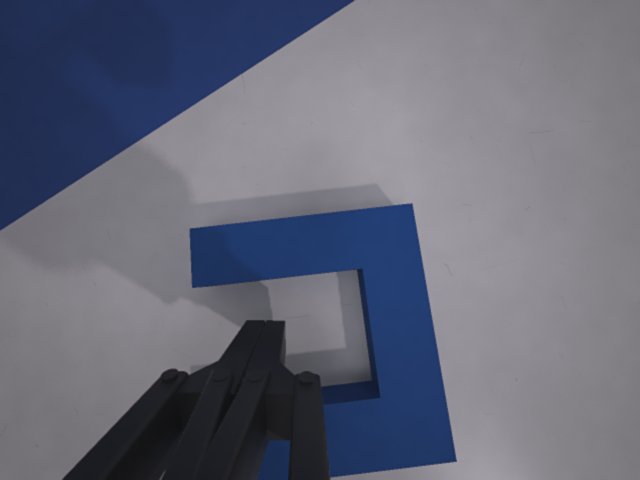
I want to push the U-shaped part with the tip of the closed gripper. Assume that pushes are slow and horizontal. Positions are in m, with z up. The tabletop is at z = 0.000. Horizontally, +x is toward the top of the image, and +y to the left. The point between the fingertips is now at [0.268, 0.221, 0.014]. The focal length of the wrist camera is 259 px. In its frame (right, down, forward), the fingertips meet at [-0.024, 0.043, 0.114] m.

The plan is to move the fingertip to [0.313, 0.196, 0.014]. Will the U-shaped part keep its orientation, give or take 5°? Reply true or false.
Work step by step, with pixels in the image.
The push goes from [266, 336] to [324, 235].
In the image, it goes mostly up.
The center of mass is at [331, 331].
The push's line passes left of the center of mass.
Pushing up, left of the center of mass, turns it clockwise.
Answer: false
